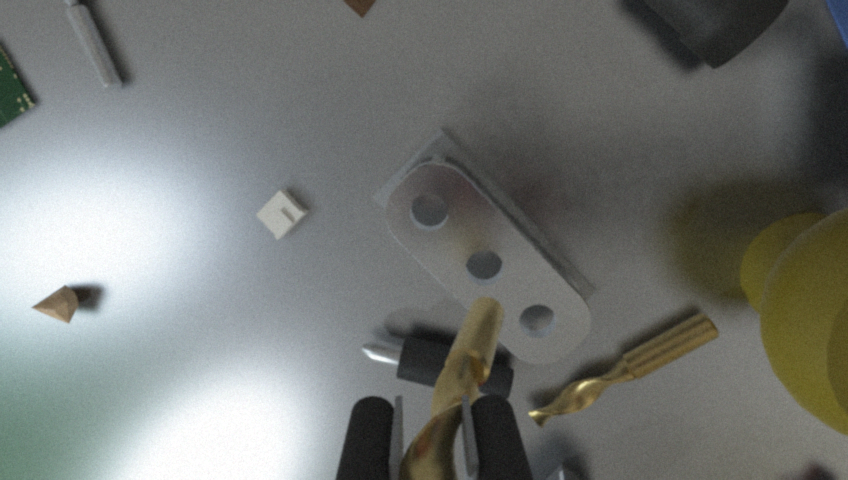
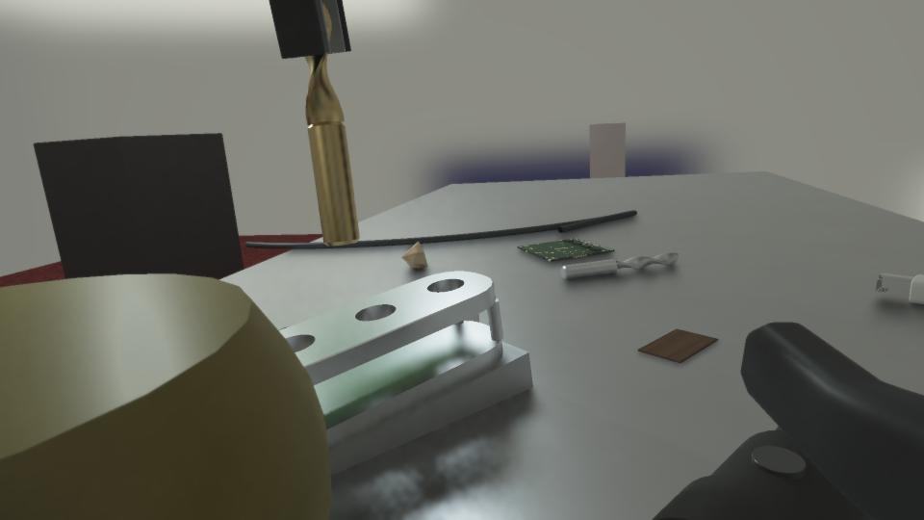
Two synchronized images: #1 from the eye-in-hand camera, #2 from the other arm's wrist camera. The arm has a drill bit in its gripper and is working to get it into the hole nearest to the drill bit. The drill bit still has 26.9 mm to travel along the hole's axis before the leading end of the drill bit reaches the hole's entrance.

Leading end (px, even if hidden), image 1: [487, 312]
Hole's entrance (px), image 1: [484, 268]
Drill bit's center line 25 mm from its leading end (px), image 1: [475, 343]
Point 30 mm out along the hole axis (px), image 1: [487, 297]
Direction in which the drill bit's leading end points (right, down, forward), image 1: [0.25, -0.27, 0.93]
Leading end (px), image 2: [342, 243]
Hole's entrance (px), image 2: [375, 312]
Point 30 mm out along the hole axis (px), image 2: [359, 233]
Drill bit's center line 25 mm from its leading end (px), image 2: [332, 172]
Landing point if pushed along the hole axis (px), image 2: [357, 314]
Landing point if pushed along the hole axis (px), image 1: [484, 284]
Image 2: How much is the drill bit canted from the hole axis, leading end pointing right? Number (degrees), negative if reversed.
-4
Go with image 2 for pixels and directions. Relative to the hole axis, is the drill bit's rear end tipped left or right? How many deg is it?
Right, 4°
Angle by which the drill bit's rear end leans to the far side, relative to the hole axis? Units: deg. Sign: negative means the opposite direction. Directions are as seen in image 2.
+9
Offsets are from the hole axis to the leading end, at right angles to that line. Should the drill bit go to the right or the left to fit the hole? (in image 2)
It should go to the right.
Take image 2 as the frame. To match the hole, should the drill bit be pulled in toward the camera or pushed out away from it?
Pulled in
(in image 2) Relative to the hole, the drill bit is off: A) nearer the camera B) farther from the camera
B
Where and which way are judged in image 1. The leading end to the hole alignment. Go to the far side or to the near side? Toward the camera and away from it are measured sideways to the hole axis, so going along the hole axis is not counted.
Near side
